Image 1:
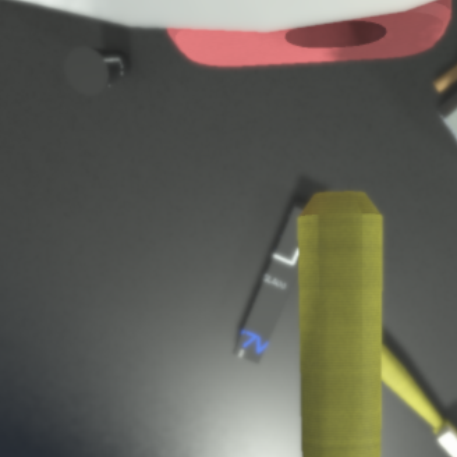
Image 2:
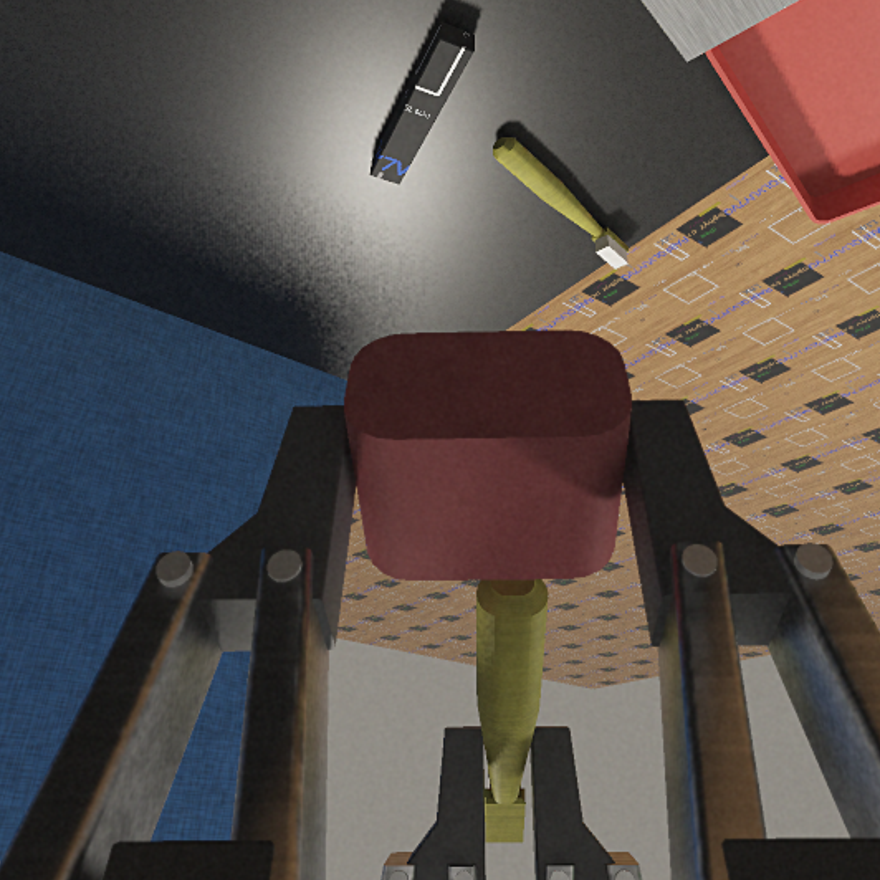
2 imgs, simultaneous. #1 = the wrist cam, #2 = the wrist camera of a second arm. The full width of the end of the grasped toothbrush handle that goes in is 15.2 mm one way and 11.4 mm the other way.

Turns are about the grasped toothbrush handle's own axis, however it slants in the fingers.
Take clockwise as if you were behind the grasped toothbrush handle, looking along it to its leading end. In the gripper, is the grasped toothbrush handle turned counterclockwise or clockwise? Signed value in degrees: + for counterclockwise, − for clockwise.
0
